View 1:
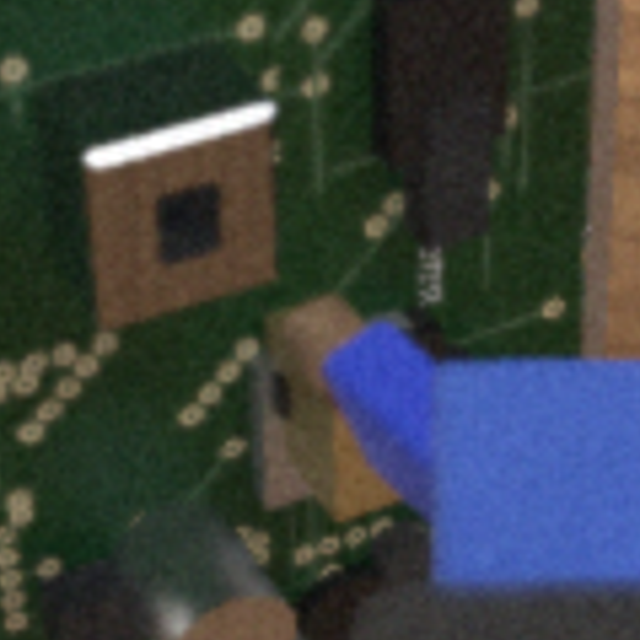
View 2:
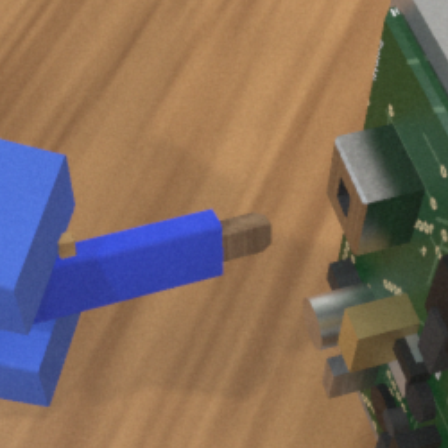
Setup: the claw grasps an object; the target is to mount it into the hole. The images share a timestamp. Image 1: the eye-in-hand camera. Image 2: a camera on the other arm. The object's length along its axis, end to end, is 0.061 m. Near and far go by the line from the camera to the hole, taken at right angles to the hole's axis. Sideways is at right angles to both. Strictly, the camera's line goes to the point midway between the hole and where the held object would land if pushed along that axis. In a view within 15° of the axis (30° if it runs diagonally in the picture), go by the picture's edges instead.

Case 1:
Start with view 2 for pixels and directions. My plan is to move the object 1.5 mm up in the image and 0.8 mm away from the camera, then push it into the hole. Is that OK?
No. Tilt the object's tail end 5° away from the camera, pivoting on its tip. Turn it 18° clockwise, as seen from its tail end. Then make that move, and push it straight in.
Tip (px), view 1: (310, 328)
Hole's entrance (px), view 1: (189, 224)
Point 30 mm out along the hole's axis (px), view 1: (495, 606)
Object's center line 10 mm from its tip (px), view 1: (424, 436)
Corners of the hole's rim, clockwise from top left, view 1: (154, 197), (218, 179), (222, 250), (159, 268)
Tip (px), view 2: (268, 229)
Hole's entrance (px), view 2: (343, 197)
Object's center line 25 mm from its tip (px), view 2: (59, 282)
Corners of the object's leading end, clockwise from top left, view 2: (264, 214), (271, 225), (271, 244), (264, 233)
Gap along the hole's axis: 9.9 mm
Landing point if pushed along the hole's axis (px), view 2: (348, 210)
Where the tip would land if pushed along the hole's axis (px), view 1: (220, 217)
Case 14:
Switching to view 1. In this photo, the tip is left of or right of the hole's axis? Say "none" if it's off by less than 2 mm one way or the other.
none
